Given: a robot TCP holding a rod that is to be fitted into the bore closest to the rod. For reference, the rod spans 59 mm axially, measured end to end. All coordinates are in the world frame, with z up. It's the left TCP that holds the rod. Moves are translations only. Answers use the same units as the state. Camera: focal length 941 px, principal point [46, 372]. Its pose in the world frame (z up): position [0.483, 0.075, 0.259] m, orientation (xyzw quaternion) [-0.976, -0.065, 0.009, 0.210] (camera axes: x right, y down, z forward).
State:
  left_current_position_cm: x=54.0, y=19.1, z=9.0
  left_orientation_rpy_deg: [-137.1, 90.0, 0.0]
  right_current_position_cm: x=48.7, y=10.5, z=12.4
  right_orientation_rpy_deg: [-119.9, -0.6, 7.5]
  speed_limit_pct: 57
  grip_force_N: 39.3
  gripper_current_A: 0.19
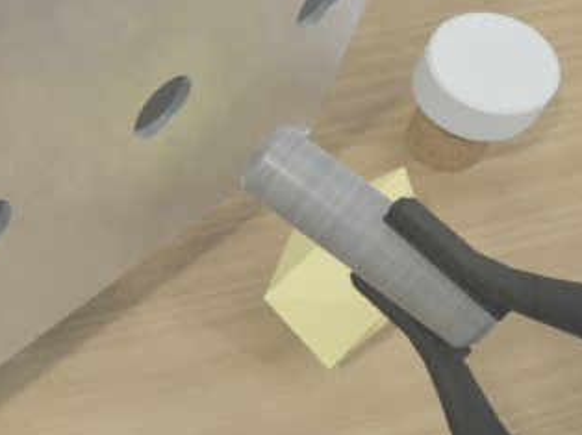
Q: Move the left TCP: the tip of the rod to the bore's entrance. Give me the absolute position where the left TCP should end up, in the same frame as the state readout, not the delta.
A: x=51.9, y=19.8, z=9.2
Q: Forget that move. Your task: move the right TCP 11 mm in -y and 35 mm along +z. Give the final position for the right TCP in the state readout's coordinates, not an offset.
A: x=48.7, y=9.4, z=15.9
